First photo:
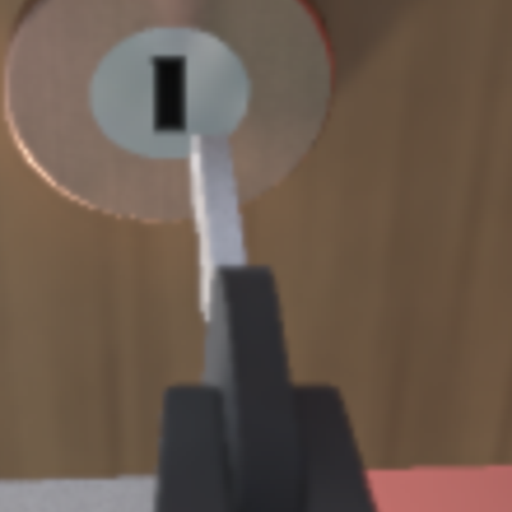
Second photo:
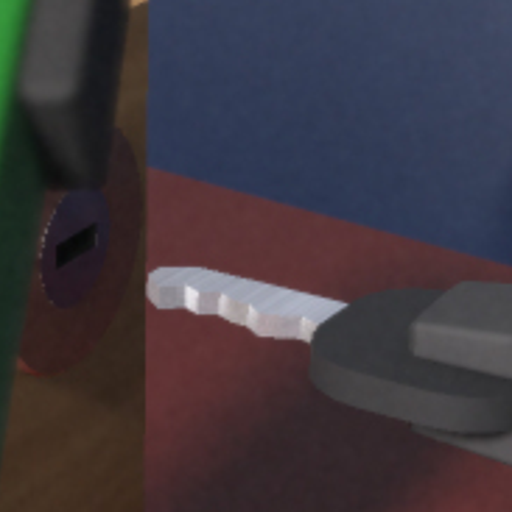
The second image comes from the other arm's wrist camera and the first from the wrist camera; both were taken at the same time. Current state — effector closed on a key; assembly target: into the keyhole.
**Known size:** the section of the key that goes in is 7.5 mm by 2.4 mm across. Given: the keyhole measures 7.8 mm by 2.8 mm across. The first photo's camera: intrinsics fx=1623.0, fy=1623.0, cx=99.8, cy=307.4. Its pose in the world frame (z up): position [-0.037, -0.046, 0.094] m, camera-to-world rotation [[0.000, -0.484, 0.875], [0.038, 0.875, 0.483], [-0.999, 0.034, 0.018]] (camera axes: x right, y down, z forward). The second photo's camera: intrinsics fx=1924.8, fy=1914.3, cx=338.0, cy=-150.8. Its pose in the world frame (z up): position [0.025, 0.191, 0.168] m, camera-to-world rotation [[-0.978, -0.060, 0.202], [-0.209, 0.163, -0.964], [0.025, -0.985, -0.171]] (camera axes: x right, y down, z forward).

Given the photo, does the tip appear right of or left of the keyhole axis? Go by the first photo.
right
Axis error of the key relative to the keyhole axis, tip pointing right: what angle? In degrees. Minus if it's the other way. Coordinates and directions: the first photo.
-1
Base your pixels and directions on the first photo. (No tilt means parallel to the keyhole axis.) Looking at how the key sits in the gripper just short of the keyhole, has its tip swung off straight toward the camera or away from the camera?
Its tip has swung 2° toward the camera.
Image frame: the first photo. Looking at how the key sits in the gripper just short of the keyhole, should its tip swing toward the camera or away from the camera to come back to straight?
Its tip should swing 2° away from the camera.
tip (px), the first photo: (207, 147)
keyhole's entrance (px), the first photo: (169, 94)
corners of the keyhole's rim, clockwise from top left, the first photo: (152, 56), (185, 55), (185, 132), (153, 133)
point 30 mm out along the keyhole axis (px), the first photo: (186, 337)
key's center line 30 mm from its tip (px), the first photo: (240, 428)
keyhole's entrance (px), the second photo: (76, 245)
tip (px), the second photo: (153, 281)
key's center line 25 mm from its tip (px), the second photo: (364, 335)
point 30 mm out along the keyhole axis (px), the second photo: (328, 299)
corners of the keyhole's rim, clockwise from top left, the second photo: (55, 245), (95, 221), (95, 245), (55, 270)
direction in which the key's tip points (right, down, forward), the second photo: [-0.89, -0.12, 0.45]
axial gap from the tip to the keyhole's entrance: 9.0 mm
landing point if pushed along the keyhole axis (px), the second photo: (81, 266)
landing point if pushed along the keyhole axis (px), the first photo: (201, 83)
